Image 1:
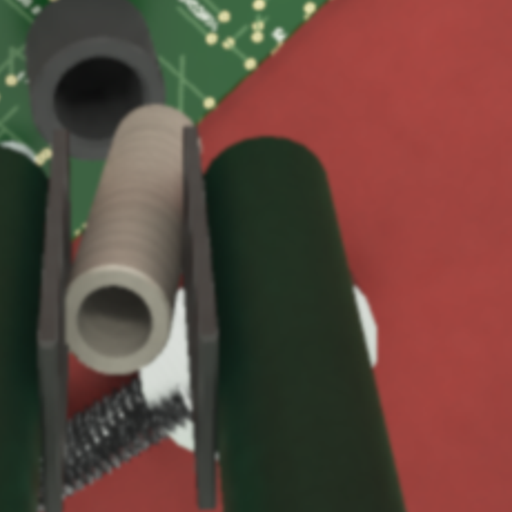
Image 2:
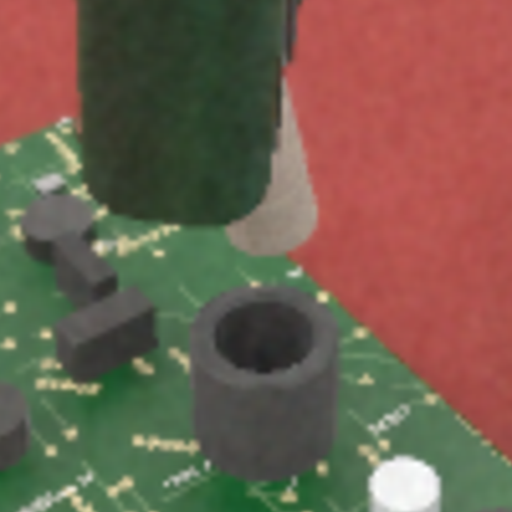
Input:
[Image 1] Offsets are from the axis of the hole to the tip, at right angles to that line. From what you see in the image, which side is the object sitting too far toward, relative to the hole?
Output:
The right
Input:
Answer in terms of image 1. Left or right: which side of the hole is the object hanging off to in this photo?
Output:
right
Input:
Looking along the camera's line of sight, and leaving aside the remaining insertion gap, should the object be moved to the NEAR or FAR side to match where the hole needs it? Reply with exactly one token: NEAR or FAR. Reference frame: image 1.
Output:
NEAR
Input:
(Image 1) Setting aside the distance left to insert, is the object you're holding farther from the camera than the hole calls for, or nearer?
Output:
Farther
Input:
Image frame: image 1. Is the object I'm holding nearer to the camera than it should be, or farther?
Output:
It's farther than it should be.
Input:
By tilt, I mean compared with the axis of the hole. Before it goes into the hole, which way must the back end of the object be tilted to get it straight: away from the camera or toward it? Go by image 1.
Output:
The back end must be tilted 10.3° away from the camera.
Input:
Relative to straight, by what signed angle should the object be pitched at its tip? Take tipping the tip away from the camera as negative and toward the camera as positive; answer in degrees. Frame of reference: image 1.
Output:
+10.3°
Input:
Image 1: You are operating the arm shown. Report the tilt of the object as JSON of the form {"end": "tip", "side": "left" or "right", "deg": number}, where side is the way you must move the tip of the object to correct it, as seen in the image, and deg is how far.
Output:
{"end": "tip", "side": "left", "deg": 11.7}
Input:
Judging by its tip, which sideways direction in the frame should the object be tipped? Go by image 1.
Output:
Left
